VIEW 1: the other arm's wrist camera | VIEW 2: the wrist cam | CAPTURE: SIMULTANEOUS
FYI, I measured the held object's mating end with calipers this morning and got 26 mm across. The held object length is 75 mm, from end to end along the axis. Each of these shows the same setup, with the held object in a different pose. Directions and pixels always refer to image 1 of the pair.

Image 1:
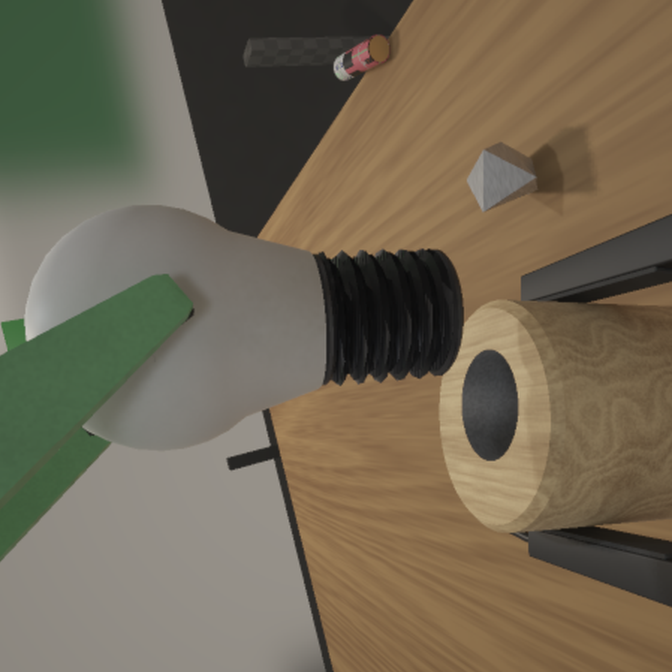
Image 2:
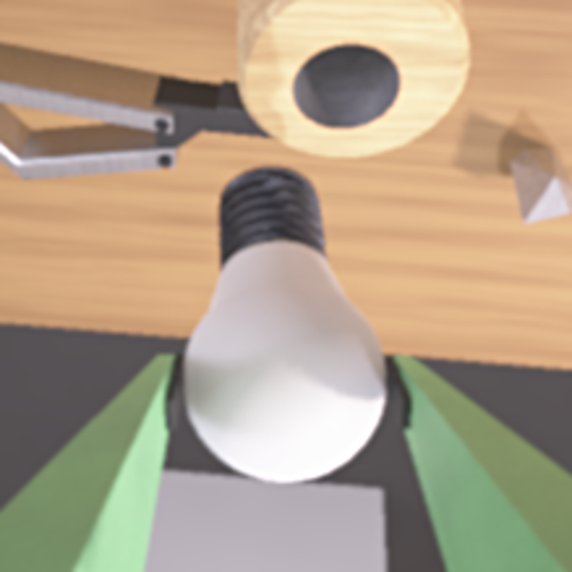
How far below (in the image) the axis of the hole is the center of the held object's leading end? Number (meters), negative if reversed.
-0.0202
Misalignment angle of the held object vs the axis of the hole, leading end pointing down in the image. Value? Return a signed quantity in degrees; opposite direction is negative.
-5
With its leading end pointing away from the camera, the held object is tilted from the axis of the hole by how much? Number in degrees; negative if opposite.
-3
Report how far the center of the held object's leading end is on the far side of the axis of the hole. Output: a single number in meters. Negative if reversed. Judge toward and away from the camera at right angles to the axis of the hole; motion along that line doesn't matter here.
-0.0164
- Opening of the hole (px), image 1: (487, 405)

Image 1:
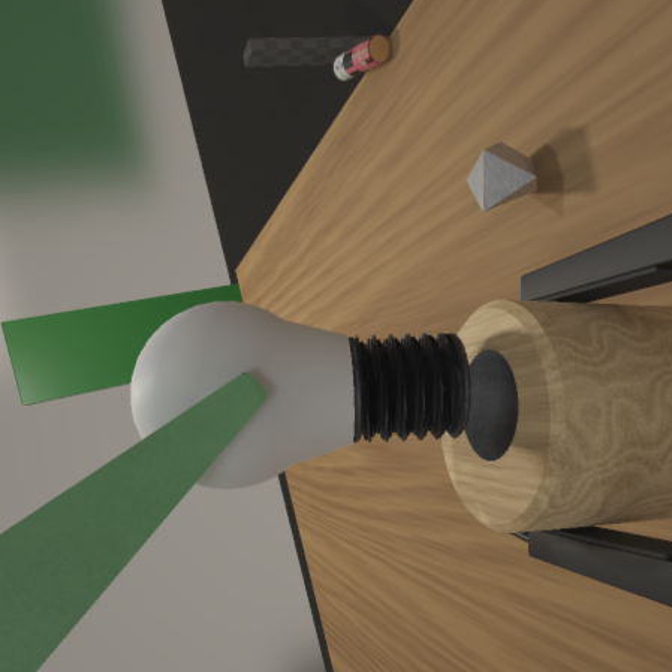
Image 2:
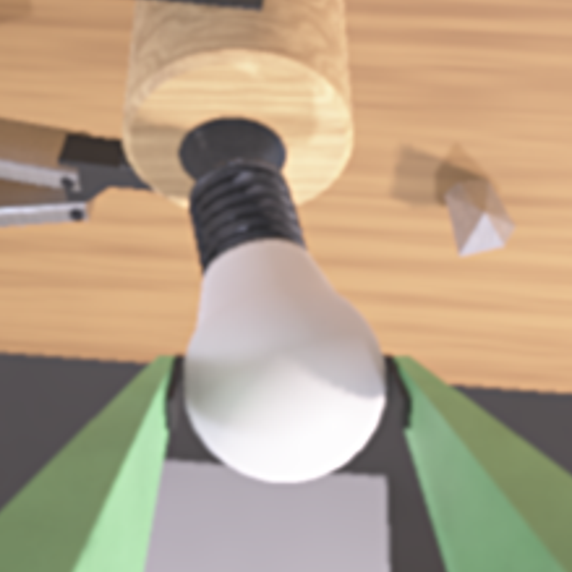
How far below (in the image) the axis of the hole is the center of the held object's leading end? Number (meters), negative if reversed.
-0.0050
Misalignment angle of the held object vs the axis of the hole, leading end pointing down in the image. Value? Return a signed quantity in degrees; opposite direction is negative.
-2
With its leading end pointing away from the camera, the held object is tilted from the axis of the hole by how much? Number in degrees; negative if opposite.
-11
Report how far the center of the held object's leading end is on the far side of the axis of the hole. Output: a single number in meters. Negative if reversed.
0.0015
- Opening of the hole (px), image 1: (487, 405)

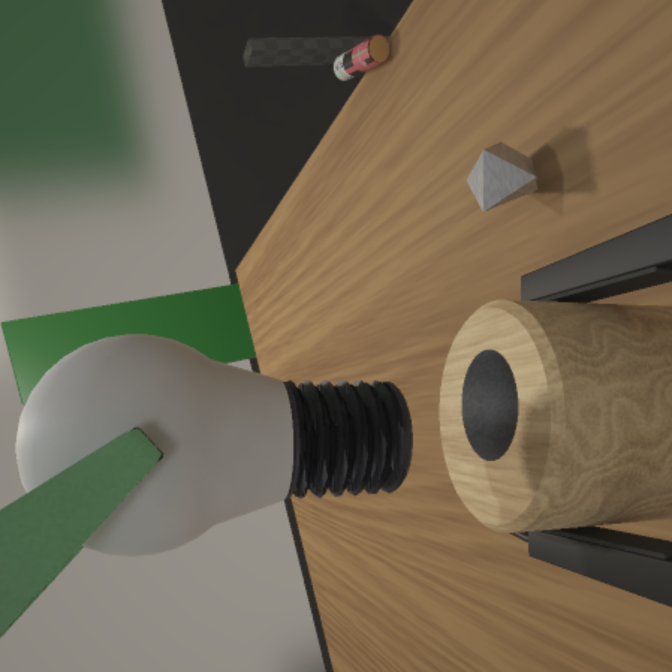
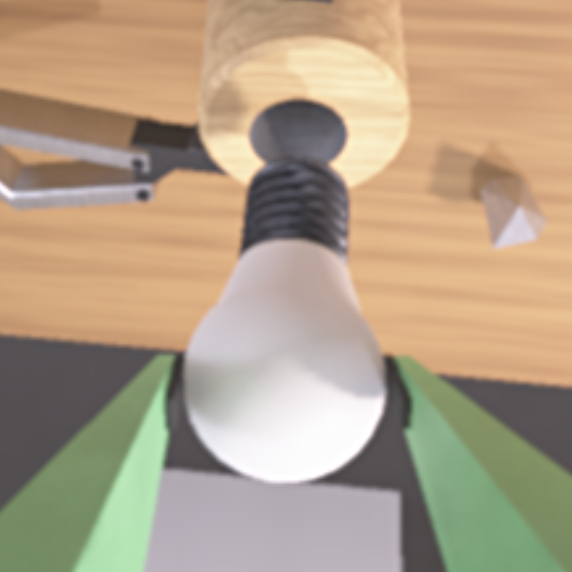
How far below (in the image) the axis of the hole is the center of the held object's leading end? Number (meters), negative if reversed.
0.0067
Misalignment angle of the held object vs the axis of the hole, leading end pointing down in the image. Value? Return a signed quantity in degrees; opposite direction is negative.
0
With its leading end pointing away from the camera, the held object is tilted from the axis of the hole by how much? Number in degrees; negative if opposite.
3
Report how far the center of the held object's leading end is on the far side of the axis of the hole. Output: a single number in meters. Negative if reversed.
-0.0004
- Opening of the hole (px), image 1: (487, 405)
